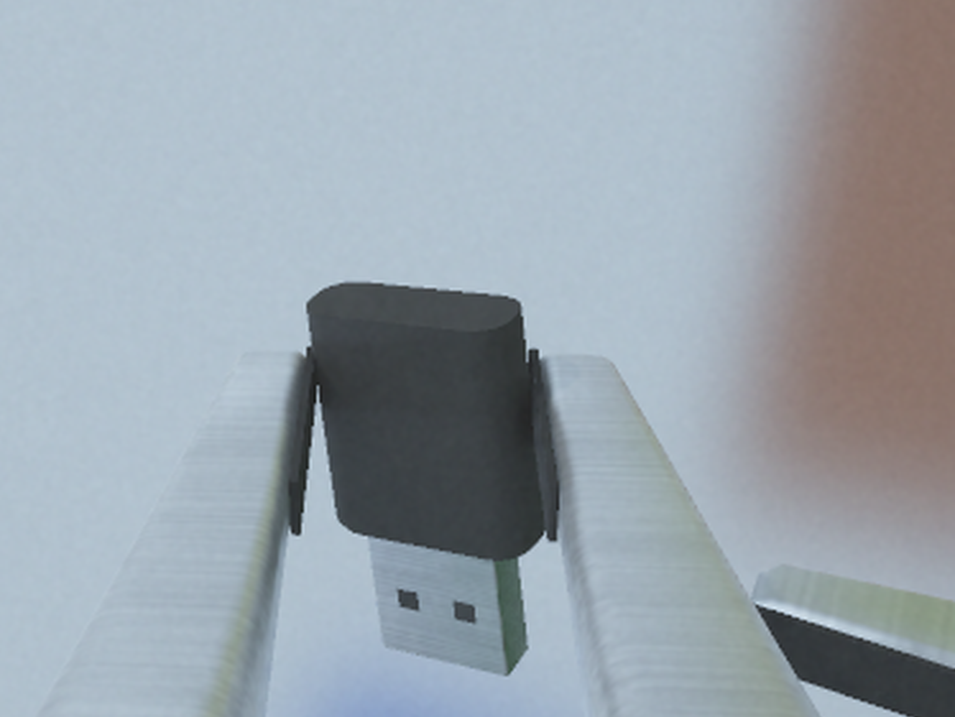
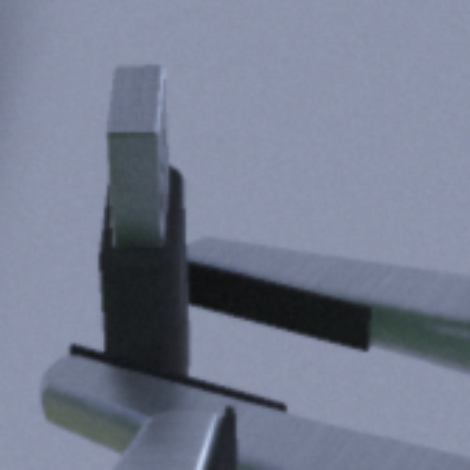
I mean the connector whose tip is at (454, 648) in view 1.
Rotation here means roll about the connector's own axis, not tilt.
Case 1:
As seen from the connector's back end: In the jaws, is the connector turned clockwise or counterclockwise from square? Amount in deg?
26 degrees clockwise
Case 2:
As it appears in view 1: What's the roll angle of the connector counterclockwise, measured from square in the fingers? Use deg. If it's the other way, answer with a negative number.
-26
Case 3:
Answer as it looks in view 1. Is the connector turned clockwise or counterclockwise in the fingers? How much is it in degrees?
26 degrees clockwise
